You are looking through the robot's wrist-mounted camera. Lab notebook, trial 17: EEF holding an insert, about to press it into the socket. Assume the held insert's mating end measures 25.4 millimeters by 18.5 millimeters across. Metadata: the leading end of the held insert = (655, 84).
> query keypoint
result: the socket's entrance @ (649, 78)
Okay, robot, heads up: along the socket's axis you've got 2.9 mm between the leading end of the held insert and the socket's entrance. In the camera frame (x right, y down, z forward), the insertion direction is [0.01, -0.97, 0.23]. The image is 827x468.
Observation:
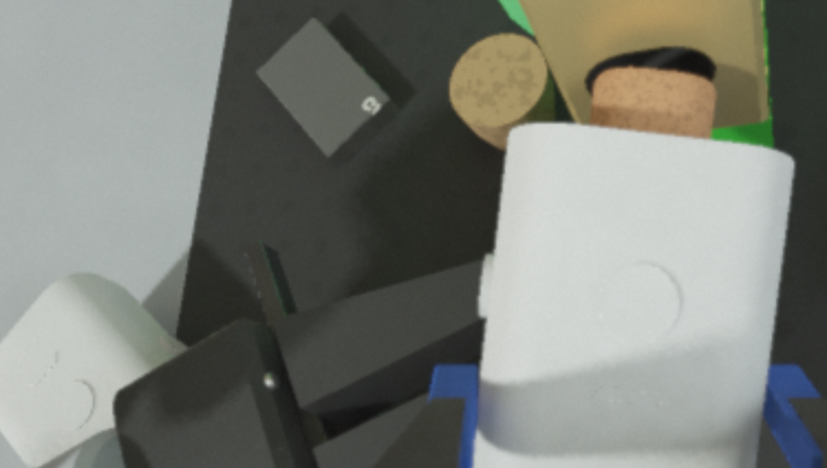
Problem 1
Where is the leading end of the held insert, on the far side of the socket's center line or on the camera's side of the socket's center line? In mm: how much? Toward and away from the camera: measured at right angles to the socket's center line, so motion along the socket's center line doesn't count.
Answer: 2 mm to the camera's side
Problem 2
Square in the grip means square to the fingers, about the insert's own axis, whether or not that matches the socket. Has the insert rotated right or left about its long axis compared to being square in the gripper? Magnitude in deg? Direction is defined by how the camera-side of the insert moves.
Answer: 1° left
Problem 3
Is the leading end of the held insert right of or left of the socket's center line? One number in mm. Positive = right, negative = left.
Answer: 1
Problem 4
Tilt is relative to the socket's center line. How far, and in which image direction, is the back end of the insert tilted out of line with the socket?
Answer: 9° to the left
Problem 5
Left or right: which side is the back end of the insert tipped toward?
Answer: Left
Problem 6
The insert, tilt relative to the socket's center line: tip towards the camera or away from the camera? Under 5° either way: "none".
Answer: towards
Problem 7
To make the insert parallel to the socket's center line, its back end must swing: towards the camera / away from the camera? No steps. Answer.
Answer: towards
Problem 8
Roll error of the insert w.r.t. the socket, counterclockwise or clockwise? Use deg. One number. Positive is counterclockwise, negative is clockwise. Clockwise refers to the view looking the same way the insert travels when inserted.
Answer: -18
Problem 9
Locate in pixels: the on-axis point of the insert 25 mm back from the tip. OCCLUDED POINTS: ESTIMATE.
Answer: (640, 203)
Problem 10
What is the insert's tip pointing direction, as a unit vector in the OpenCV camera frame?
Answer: [0.12, -0.99, -0.03]
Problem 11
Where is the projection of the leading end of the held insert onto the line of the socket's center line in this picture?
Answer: (649, 90)
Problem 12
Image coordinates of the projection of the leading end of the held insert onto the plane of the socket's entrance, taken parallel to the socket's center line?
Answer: (655, 71)
